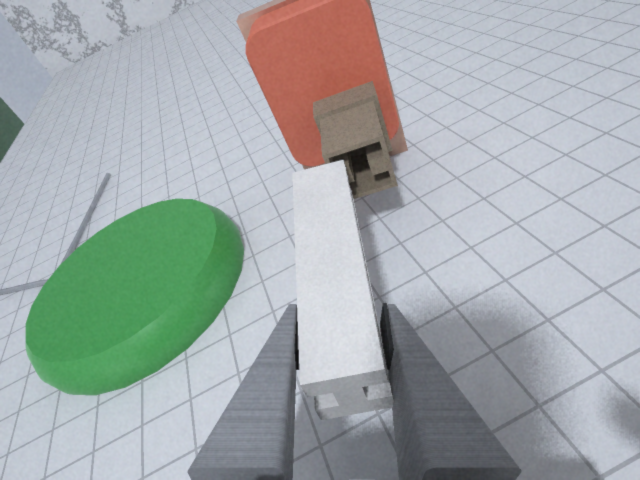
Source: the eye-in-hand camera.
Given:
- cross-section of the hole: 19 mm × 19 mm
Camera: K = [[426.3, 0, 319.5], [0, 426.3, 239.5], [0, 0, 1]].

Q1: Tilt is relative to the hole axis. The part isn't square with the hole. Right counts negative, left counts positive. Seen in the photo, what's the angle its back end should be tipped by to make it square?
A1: 2°
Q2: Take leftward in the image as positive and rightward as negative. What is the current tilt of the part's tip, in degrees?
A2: 2°
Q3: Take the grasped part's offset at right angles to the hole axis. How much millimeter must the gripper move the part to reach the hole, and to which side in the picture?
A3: 14 mm to the right
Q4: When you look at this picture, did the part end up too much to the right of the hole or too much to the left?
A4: left
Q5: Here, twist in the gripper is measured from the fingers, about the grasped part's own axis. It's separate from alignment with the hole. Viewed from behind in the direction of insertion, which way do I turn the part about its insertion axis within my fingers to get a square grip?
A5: Clockwise
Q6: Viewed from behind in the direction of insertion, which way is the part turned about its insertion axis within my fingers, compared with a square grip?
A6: Anticlockwise
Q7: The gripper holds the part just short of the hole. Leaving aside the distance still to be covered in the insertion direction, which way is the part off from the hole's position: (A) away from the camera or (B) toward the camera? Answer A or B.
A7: A
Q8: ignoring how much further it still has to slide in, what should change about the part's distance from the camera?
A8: make it closer
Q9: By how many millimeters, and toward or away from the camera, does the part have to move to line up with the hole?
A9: 3 mm toward the camera.
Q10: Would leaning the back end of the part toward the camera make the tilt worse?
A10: No
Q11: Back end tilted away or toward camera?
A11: away
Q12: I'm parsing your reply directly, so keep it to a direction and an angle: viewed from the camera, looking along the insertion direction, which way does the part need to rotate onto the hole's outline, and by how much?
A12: counterclockwise 6°
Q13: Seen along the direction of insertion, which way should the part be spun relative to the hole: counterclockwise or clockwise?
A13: It should be spun counterclockwise.
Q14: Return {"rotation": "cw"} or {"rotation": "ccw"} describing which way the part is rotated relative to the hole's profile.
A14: {"rotation": "cw"}
